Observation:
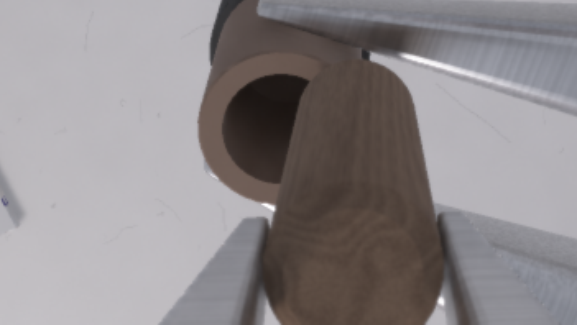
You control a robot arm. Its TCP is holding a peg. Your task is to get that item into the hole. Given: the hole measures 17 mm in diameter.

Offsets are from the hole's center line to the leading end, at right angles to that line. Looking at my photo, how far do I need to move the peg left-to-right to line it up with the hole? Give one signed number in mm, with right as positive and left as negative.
-10.7 mm
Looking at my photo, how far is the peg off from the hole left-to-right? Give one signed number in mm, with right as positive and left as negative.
+10.7 mm
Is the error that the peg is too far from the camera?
No
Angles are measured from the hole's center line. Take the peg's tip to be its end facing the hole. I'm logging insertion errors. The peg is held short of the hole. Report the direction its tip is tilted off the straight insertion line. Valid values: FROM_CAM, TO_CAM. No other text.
FROM_CAM
